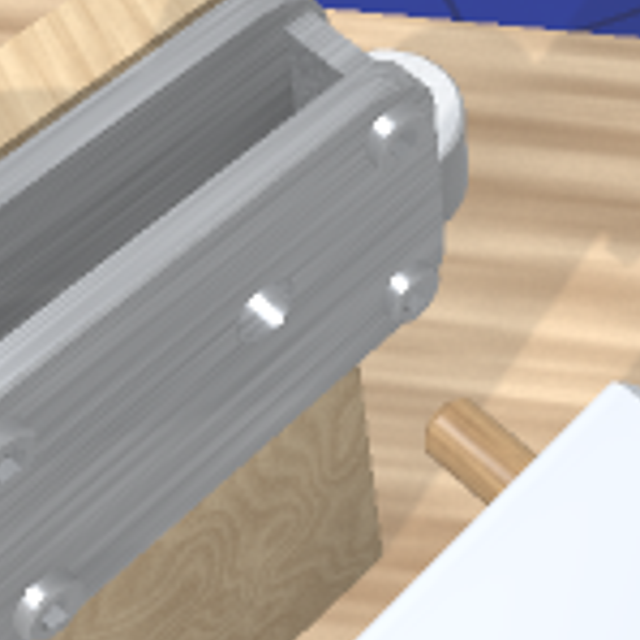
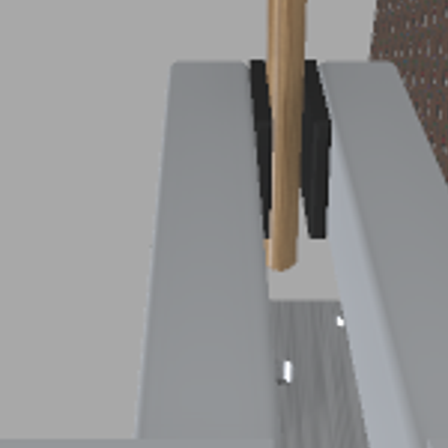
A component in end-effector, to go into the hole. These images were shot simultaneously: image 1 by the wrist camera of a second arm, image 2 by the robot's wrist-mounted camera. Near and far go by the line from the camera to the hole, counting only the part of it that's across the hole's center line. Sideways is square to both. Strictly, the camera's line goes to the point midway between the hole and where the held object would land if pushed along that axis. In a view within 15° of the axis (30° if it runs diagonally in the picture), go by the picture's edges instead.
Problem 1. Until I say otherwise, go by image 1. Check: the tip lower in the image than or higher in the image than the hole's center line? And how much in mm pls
Higher, 2.5 mm
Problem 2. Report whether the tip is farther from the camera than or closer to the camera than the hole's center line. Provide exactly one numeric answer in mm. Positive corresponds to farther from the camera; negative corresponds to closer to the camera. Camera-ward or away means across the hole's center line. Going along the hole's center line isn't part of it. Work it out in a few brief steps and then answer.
Image 1: tip at (440, 419), hole at (265, 311)
Image 2: tip at (279, 265), hole at (276, 371)
Let g be the gap along the axis, d the offset away from image 1's camera, and s the offset downward in image 1
s ≈ -2.5 mm
In image 1 it looks 16.5 mm out along the axis: 0.88 g + 0.48 d = 16.5
In image 2 it looks -0.1 mm across the axis (right is positive): 0.91 d + 0.4 s = -0.1
Solving: g = 18.2 mm, d = 1.0 mm
=> 1.0
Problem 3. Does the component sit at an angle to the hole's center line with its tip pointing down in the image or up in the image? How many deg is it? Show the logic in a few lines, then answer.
Tip at (440, 419)
10 mm back along its center line: (529, 494)
If it were straight, that would be at (529, 494)
The difference has a component of 0.0 px down in the image
At about 13.31 px/mm, that's 0.0 / 13.31 = 0.0 mm
Its back end leans asin(0.0 / 10) = 0° that way
=> 0°
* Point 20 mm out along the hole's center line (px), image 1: (431, 454)
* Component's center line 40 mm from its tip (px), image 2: (286, 21)
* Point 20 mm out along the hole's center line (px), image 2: (280, 265)
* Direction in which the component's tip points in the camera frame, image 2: [0.00, 0.91, 0.41]
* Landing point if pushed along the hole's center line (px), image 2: (276, 361)
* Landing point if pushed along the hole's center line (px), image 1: (289, 290)
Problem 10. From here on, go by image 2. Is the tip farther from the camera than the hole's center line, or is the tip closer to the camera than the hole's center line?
Farther
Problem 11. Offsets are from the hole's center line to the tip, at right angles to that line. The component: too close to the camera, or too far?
Too far
